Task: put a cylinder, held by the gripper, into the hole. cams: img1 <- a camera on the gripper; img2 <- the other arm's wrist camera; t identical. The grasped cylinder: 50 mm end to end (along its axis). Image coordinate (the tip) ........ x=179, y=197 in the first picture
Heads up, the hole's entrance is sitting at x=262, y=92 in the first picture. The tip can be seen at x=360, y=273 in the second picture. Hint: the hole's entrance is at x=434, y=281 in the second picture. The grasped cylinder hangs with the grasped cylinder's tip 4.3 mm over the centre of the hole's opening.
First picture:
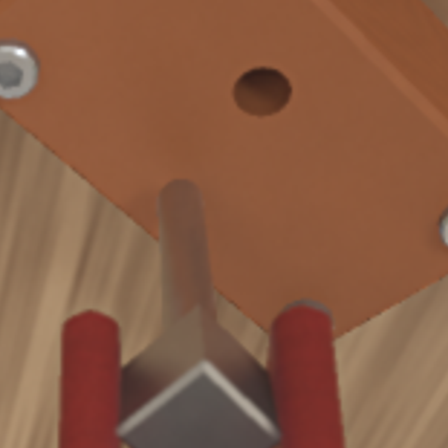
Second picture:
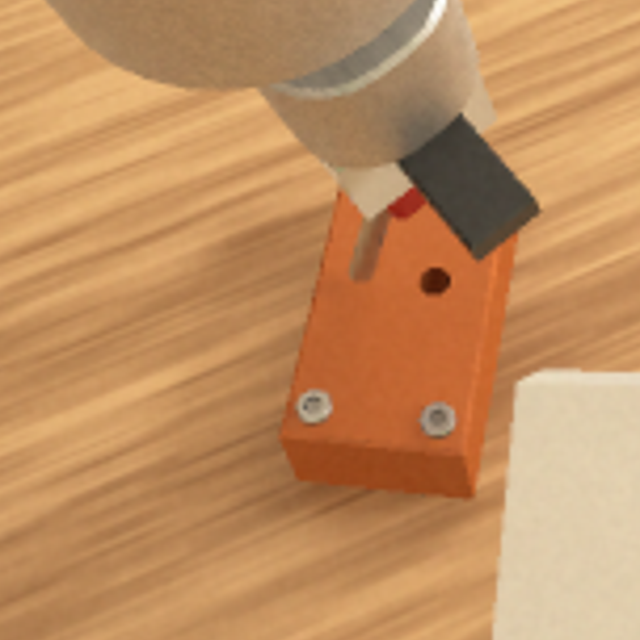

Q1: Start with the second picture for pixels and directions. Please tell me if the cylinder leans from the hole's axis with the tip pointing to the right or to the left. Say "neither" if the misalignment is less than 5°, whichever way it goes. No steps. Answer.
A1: left

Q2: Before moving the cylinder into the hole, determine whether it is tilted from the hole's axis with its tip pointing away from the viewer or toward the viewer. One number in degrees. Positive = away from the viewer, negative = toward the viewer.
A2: -1.1
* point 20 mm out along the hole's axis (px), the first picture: x=255, y=211
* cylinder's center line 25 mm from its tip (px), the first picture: x=187, y=296
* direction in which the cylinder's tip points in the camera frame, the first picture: [0.11, -0.51, 0.86]
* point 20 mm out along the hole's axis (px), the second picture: x=423, y=229
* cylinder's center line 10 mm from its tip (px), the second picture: x=369, y=244
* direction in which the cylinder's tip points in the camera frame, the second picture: [-0.25, 0.66, 0.70]
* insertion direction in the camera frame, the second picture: [0.03, 0.61, 0.79]
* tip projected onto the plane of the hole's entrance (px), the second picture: x=363, y=284
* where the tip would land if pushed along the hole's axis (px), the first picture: x=182, y=173
